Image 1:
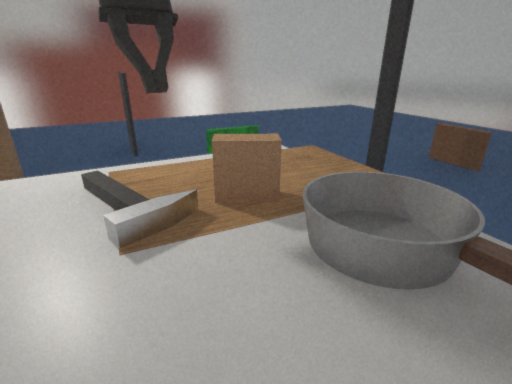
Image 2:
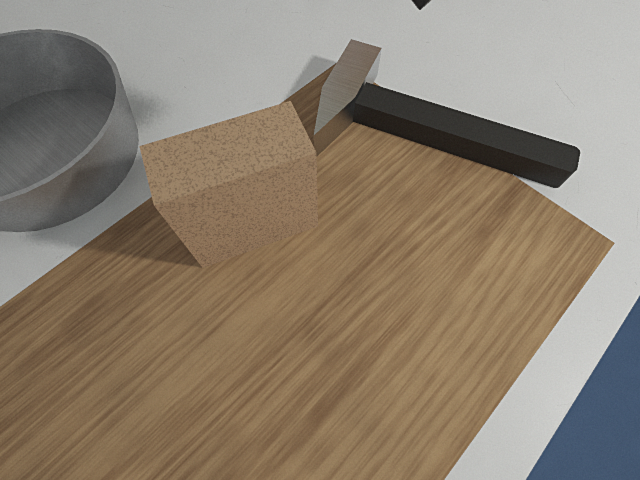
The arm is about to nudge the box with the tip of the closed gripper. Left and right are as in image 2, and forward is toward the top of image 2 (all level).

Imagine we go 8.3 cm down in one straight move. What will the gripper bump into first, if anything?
Nothing
